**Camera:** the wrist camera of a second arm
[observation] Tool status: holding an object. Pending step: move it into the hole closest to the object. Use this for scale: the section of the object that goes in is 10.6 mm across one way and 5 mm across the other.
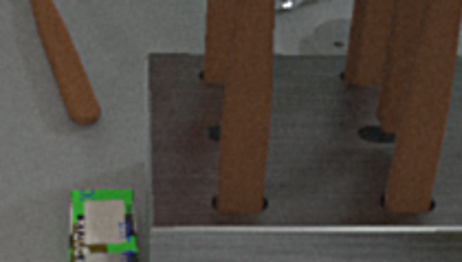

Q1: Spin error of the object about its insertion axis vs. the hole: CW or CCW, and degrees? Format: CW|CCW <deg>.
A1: CW 11
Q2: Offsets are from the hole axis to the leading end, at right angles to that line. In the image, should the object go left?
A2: Yes
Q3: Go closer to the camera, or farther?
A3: Farther.
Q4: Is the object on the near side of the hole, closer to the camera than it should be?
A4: Yes
